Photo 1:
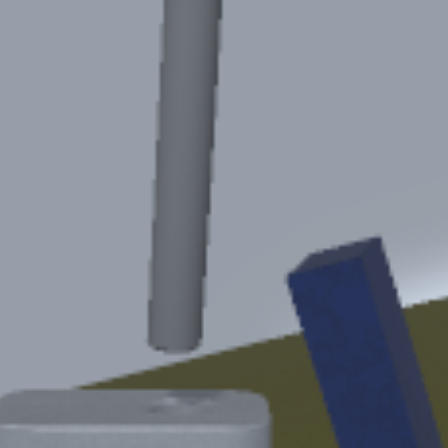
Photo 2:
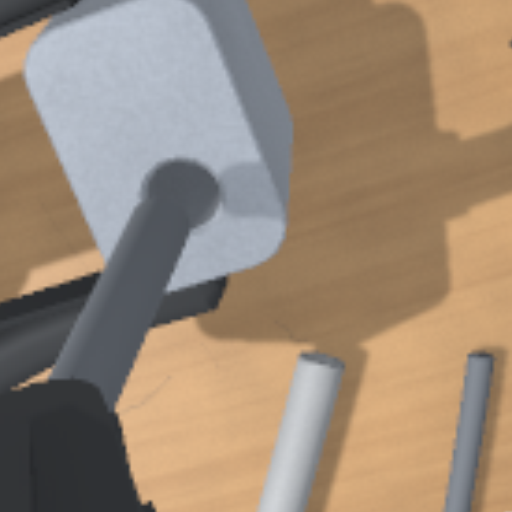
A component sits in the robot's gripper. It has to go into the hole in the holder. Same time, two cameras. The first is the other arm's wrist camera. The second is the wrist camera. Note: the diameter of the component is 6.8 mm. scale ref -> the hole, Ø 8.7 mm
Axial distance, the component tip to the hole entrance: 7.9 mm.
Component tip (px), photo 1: (173, 345)
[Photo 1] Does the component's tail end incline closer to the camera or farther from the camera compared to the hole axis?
Closer
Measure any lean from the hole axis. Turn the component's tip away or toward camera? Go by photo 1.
toward
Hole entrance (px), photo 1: (180, 405)
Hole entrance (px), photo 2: (182, 197)
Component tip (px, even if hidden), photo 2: (161, 221)
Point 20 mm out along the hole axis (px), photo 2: (163, 270)
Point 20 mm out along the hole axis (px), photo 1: (180, 248)
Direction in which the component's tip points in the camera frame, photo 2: [0.32, -0.47, 0.82]
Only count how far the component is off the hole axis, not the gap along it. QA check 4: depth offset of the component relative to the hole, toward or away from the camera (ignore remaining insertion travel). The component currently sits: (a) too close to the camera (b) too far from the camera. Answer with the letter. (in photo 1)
a
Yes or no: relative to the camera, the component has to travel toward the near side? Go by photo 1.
No
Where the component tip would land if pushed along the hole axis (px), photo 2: (169, 195)
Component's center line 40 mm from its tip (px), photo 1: (191, 23)
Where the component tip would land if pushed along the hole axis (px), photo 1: (173, 407)
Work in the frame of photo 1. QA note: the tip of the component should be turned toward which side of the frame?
Right
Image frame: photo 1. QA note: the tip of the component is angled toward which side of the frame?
Left
